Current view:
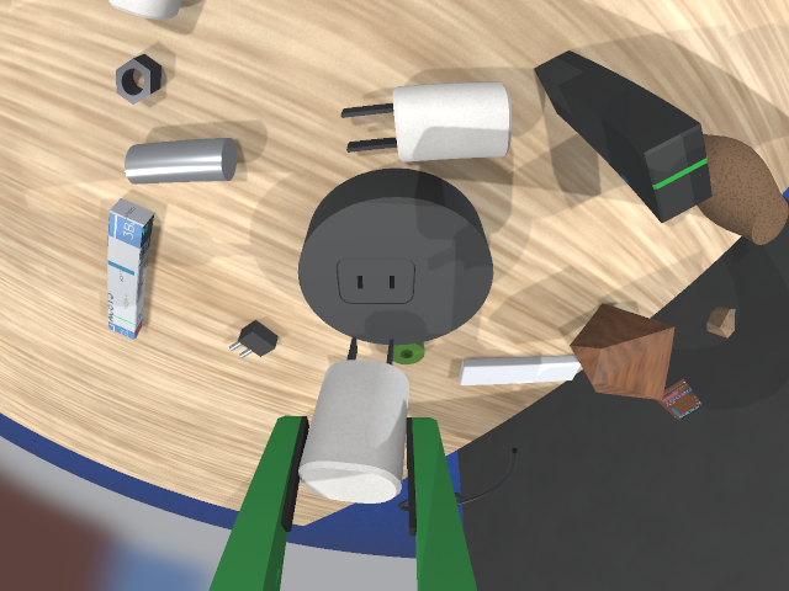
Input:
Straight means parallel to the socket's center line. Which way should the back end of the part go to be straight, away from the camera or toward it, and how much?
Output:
Away from the camera, 9 degrees.
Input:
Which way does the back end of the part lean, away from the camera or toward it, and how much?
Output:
Toward the camera, 9 degrees.
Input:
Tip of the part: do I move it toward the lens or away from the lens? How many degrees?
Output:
Toward the lens, 9°
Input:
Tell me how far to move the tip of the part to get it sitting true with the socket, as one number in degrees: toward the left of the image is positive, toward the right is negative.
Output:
5°
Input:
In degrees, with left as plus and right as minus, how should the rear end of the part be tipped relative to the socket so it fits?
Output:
-5°
